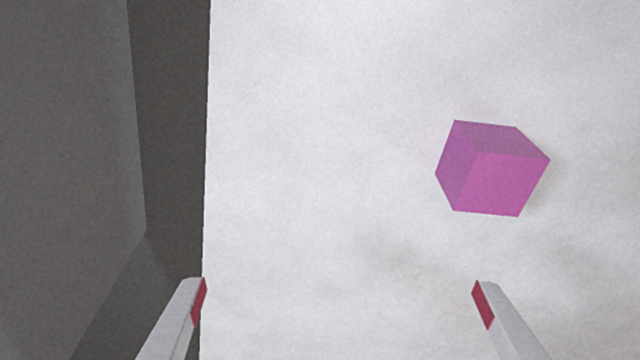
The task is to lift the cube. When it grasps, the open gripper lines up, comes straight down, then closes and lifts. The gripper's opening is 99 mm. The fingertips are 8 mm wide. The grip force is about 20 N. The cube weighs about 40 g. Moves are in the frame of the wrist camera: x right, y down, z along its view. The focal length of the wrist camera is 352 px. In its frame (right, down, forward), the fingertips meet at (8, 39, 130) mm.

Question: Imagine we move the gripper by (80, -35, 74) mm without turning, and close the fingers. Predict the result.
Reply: It's held firmly, and lifts cleanly.
